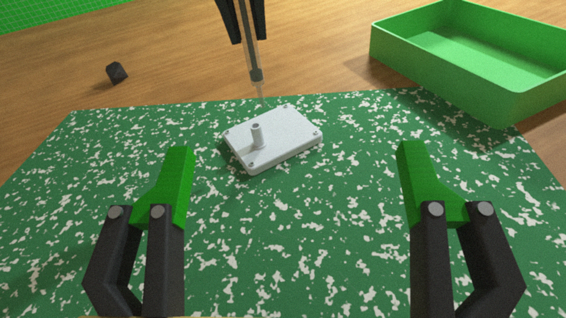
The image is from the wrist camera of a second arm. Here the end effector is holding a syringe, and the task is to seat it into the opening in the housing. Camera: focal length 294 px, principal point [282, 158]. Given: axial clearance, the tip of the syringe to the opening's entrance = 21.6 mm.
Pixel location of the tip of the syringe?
[262, 106]

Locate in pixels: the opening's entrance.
[255, 125]

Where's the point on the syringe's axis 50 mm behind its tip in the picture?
[250, 46]

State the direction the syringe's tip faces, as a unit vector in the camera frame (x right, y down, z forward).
[0.12, 0.70, 0.70]

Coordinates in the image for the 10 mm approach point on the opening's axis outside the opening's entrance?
[253, 116]

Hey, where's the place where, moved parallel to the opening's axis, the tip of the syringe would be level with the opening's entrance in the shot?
[267, 127]

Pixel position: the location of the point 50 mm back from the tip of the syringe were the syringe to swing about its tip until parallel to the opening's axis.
[250, 46]

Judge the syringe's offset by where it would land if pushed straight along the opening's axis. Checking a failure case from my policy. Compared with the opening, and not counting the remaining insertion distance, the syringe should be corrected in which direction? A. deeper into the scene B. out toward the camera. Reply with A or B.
A

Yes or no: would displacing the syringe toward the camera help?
No

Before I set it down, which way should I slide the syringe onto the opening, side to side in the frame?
Left

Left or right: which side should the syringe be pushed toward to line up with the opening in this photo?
left
